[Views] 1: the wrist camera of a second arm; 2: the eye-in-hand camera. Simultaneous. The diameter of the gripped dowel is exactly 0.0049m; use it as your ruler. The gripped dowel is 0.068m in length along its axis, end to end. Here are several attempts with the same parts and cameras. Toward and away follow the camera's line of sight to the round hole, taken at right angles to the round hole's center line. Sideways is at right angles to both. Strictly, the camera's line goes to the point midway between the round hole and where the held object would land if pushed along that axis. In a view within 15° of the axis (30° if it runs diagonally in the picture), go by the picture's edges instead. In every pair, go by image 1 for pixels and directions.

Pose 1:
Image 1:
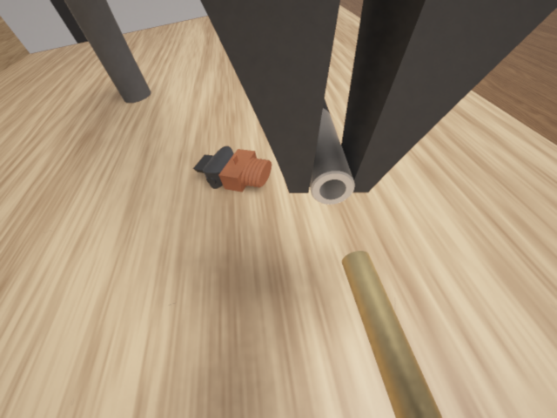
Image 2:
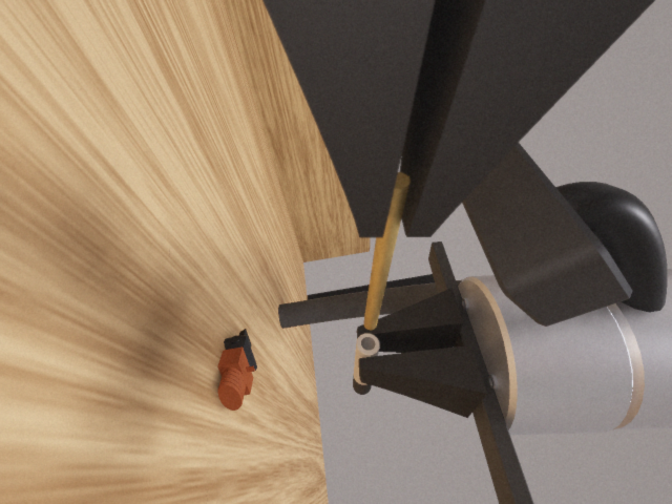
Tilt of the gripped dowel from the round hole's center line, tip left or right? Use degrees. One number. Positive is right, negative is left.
-6
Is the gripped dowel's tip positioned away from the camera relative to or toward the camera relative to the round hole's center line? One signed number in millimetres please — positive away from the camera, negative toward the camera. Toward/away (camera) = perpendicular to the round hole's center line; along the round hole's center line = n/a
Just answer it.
0.9
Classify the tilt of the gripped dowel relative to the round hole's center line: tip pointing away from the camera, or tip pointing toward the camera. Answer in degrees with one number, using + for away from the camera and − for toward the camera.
-3

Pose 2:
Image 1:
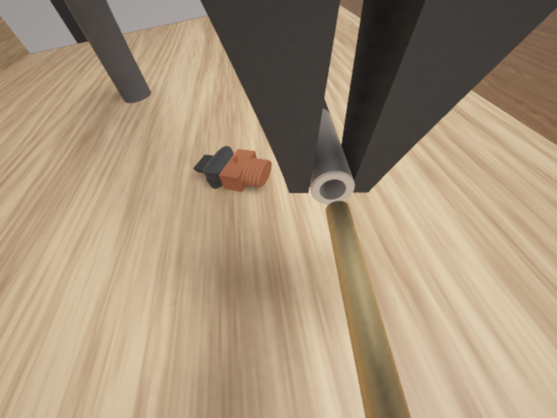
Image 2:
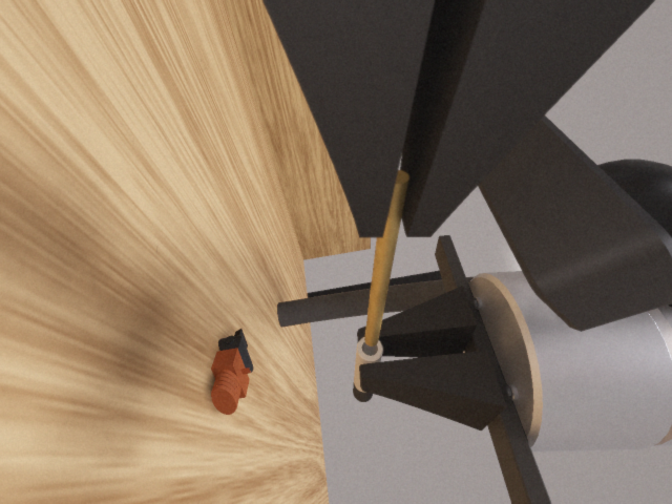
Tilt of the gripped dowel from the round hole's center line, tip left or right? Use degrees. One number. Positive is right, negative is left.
0
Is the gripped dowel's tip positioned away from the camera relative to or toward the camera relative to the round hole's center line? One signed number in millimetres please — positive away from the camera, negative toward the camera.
-0.1
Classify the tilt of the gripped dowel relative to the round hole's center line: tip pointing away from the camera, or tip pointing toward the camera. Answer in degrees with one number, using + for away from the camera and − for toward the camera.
0

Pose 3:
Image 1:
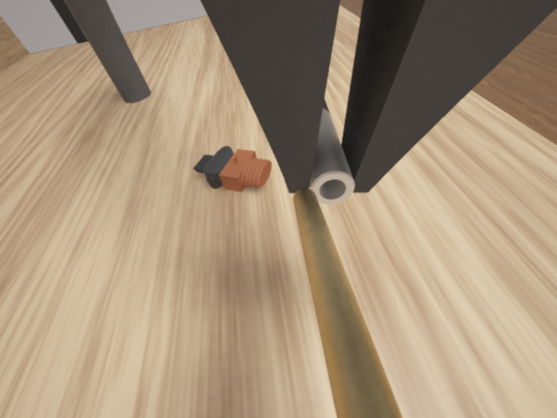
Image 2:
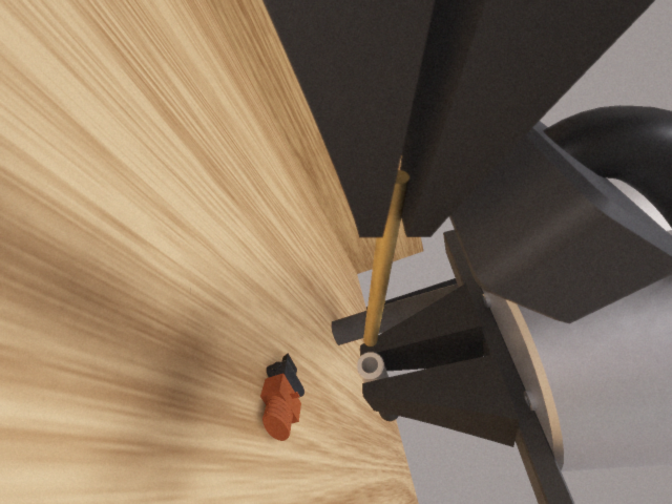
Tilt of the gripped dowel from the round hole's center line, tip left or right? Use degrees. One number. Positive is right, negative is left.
-6
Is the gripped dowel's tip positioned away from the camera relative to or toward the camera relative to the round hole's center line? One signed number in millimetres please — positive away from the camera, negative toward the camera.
-3.2
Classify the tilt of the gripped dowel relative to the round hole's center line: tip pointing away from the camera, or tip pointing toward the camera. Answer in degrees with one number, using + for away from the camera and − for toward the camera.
14

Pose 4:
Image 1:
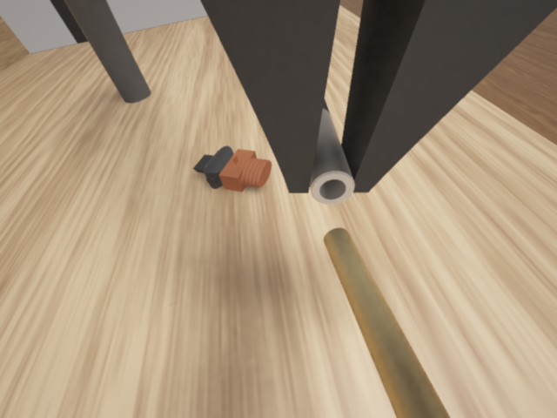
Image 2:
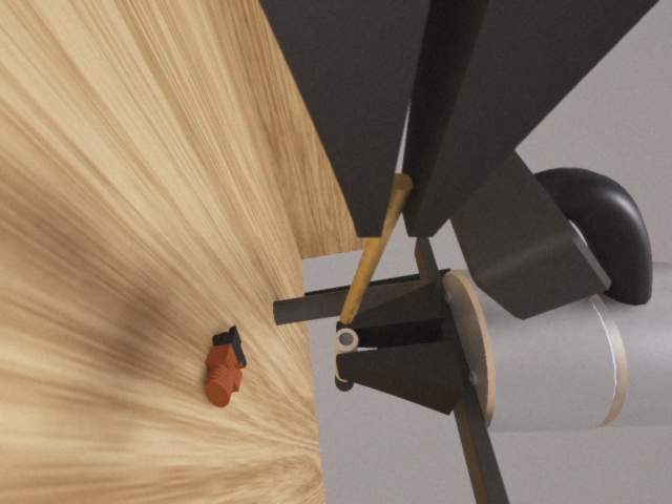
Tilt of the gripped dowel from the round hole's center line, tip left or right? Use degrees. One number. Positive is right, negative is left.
-10
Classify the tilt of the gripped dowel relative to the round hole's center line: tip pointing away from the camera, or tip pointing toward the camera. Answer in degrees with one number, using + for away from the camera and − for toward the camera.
5

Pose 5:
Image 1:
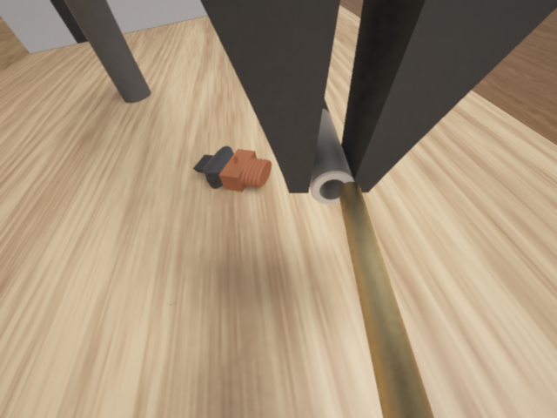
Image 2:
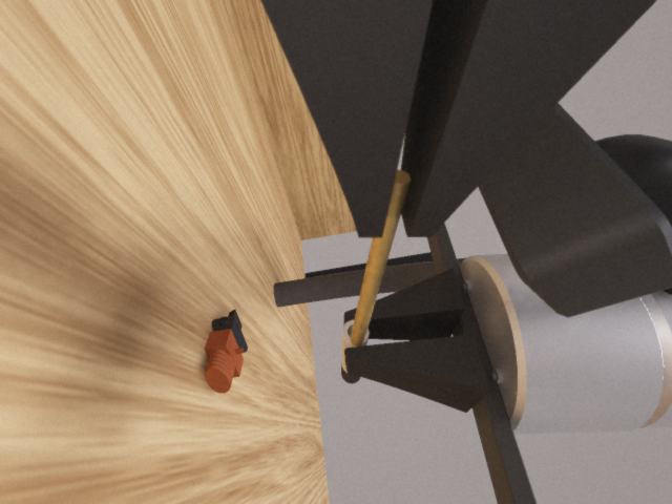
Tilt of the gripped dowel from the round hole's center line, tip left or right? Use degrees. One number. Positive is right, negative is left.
2
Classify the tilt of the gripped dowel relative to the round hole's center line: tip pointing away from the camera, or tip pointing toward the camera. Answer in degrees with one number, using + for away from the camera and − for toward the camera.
5

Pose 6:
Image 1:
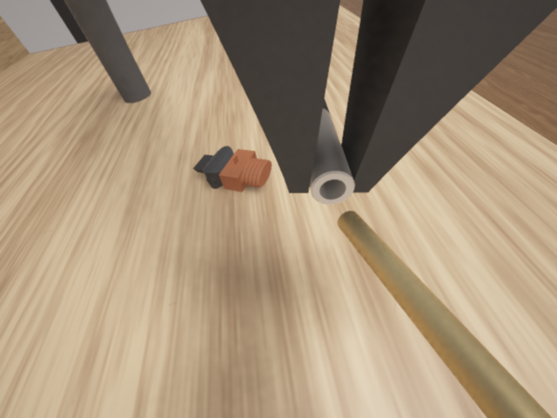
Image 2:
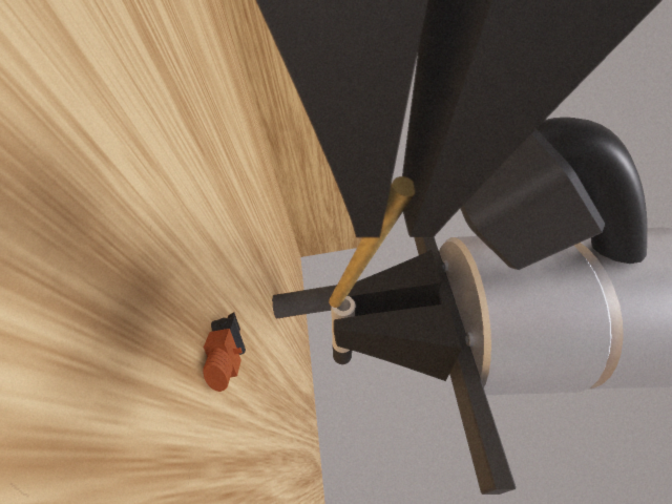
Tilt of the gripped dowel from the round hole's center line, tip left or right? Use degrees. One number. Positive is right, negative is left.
-18
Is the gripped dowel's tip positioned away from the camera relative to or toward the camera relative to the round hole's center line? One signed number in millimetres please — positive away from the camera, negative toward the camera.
3.9
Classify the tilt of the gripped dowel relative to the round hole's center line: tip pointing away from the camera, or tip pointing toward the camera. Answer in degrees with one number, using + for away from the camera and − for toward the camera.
6
